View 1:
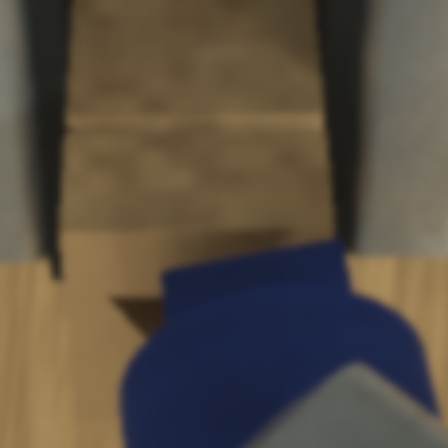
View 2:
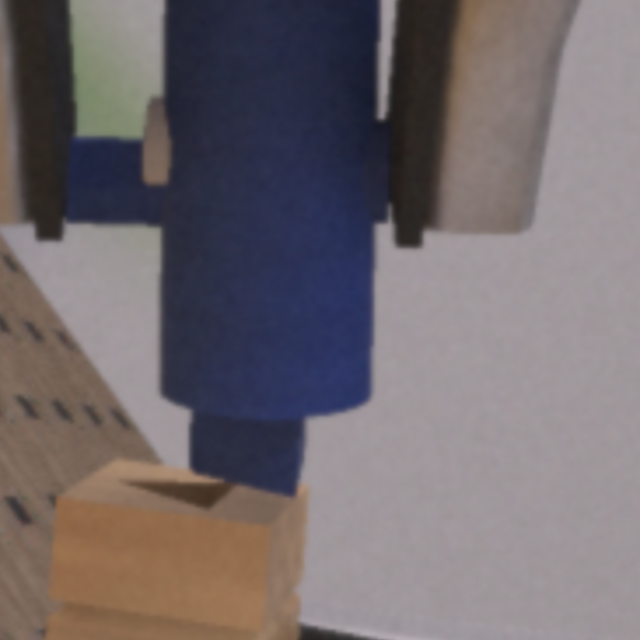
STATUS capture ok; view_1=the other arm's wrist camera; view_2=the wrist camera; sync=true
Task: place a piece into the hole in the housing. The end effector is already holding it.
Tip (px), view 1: (257, 285)
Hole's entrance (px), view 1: (198, 330)
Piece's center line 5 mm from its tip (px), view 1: (269, 359)
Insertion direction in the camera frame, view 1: [-0.02, -0.67, 0.75]
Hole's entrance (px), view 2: (188, 490)
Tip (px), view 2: (263, 477)
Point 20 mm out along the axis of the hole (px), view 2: (208, 236)
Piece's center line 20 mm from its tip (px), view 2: (268, 215)
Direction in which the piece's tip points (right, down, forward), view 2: [-0.02, 1.00, 0.07]
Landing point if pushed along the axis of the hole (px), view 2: (260, 511)
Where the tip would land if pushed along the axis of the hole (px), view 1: (255, 250)
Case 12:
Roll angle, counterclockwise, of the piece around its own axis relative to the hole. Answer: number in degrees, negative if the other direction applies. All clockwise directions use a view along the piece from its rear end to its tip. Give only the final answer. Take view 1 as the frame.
8.2
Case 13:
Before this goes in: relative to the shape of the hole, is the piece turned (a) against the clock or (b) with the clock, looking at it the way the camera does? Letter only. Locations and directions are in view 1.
a
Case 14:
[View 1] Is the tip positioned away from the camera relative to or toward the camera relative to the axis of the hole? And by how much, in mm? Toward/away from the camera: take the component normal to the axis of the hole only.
Toward, 6.5 mm
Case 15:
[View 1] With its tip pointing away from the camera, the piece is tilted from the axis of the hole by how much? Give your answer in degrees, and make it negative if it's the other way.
-2.4
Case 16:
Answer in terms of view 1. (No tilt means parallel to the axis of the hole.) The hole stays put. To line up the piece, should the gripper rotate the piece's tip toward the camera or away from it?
Rotate the tip 2.4° away from the camera.
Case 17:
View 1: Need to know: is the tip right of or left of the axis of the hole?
Right
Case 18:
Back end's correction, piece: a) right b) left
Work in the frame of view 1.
b
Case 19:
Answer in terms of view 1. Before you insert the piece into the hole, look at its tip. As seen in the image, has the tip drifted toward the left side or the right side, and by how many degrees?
The left side, 5.3 degrees
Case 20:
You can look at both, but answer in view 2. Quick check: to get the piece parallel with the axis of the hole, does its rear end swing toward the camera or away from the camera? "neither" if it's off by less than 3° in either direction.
Away
